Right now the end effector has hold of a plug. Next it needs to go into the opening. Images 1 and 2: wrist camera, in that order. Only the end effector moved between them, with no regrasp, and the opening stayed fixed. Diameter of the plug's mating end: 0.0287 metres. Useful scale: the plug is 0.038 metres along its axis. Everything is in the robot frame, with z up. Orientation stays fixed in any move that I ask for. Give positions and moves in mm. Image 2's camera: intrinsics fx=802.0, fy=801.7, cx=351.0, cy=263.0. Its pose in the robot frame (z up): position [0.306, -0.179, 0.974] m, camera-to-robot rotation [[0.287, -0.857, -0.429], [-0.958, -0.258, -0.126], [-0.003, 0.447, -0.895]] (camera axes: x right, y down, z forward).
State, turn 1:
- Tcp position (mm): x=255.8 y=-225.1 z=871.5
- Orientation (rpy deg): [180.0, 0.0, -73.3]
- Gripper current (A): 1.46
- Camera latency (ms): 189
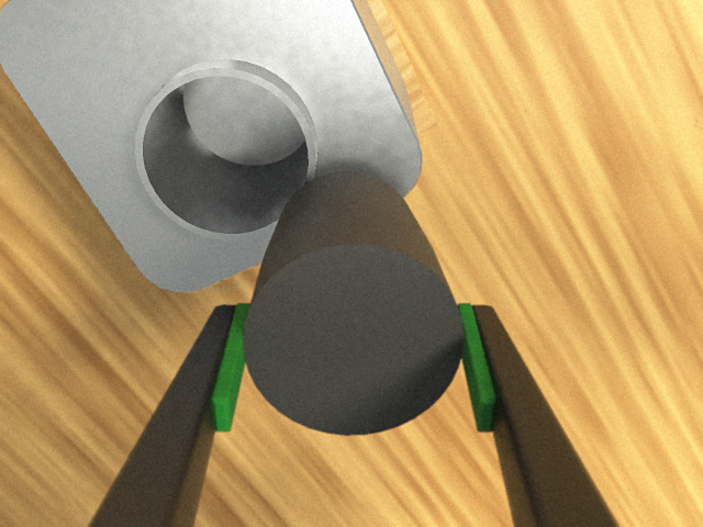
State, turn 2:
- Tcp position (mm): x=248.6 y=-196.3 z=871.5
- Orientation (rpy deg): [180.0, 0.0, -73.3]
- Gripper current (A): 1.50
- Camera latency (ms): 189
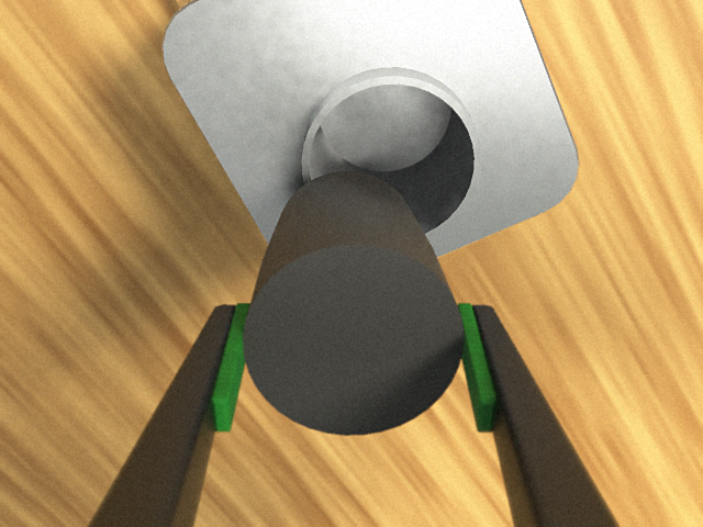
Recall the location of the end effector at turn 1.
x=255.8 y=-225.1 z=871.5
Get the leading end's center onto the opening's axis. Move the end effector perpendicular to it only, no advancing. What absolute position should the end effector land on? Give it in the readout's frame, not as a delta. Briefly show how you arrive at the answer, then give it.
Now at x=248.6 y=-196.3 z=871.5
Move by x=13.6 y=-4.3 z=0.0
x: 248.6 + 13.6 = 262.2
y: -196.3 - 4.3 = -200.6
z: 871.5 + 0.0 = 871.5
=> x=262.2 y=-200.6 z=871.5
